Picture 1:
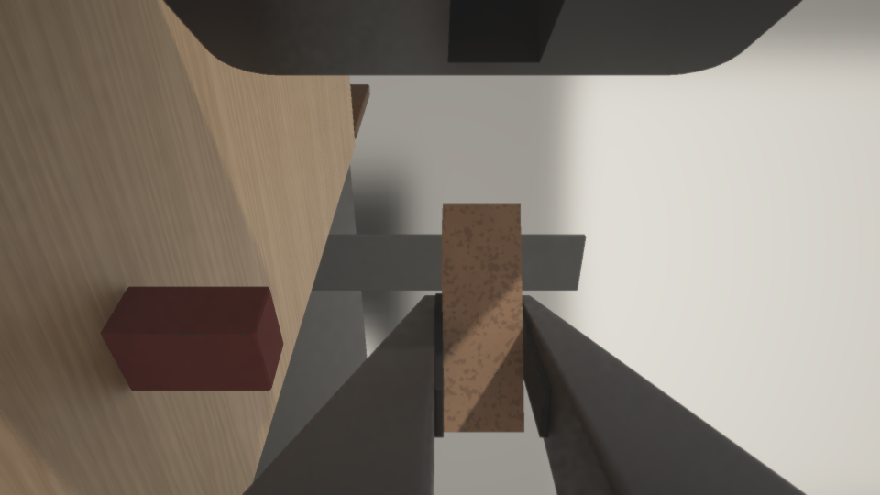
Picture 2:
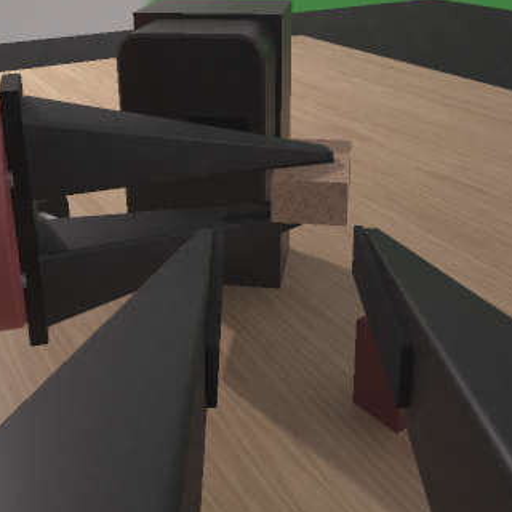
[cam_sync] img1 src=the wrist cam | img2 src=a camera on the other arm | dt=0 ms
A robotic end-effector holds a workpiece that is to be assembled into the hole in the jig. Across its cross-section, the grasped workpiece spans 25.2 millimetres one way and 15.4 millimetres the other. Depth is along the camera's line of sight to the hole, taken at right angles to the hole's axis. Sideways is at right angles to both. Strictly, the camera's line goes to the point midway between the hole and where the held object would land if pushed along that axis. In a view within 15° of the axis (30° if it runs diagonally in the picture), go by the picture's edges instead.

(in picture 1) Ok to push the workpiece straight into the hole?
Not yet. Move the workpiece 0.005 m right and 0.043 m to the near side. Then push it straight in.
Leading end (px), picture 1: (477, 214)
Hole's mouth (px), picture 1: (501, 26)
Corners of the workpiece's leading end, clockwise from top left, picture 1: (442, 203), (520, 203), (505, 223), (441, 223)
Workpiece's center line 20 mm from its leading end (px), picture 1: (478, 306)
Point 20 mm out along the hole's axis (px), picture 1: (503, 155)
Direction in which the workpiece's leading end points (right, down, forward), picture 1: [0.00, -0.99, 0.12]
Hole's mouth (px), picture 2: (218, 134)
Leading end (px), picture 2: (317, 158)
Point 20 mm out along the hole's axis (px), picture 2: (208, 150)
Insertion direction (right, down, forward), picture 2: [0.16, -0.34, 0.93]
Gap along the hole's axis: 0.021 m
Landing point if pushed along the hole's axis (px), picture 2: (320, 141)
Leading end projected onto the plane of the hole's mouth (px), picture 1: (476, 120)
